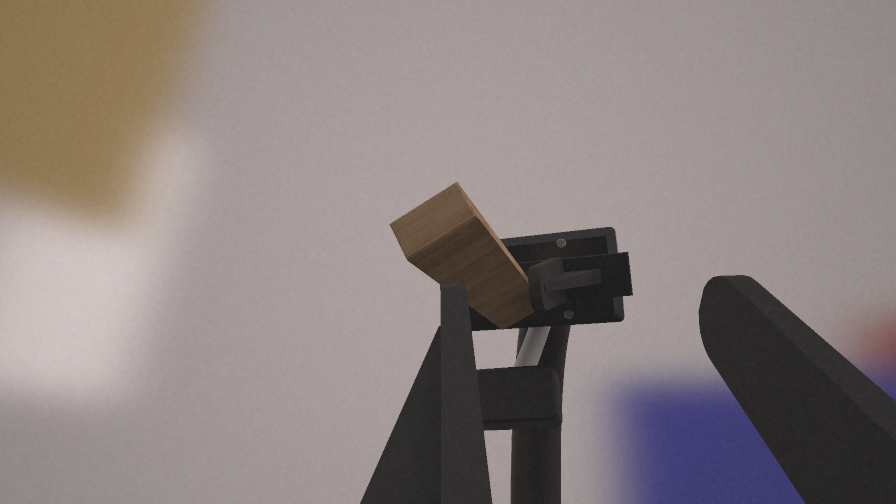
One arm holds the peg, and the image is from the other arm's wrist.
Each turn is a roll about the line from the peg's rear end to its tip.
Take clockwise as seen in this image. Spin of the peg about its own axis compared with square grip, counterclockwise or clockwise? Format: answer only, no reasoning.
counterclockwise
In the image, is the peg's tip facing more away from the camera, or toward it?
toward
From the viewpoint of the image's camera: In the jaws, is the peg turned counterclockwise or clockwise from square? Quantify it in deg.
26.5 degrees counterclockwise
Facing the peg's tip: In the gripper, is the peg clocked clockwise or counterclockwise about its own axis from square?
counterclockwise
